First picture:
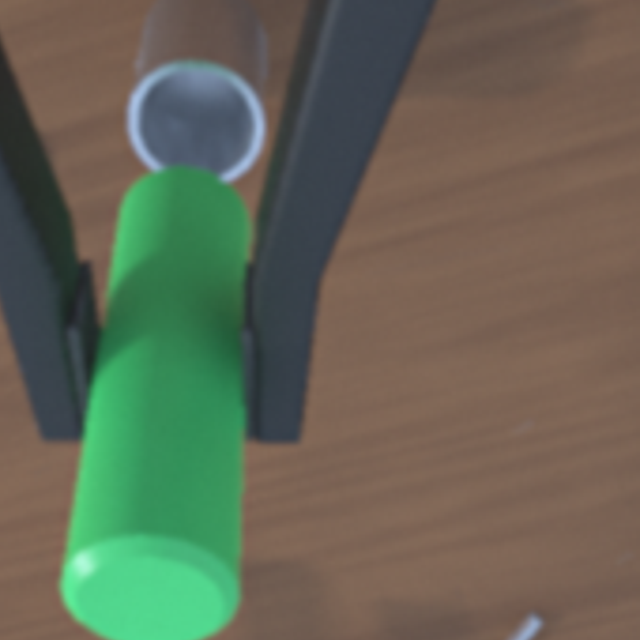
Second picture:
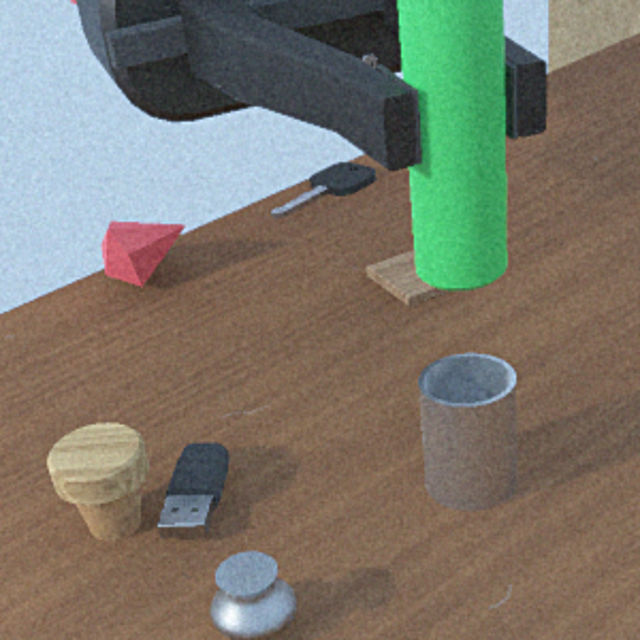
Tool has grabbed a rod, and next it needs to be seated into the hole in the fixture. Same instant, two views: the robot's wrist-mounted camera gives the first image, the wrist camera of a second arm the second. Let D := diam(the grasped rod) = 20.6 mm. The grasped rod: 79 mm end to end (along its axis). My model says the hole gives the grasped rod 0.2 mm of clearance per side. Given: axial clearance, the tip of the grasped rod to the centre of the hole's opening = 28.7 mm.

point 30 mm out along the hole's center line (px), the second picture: (462, 267)
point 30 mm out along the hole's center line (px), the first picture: (186, 223)
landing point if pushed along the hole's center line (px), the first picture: (195, 126)
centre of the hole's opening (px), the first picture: (196, 126)
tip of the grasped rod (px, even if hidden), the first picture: (185, 218)
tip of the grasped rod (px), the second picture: (461, 273)
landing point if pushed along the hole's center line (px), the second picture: (466, 379)
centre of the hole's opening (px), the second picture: (466, 379)
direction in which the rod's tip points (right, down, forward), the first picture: [-0.01, -0.76, 0.65]
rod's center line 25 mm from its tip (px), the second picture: (457, 168)
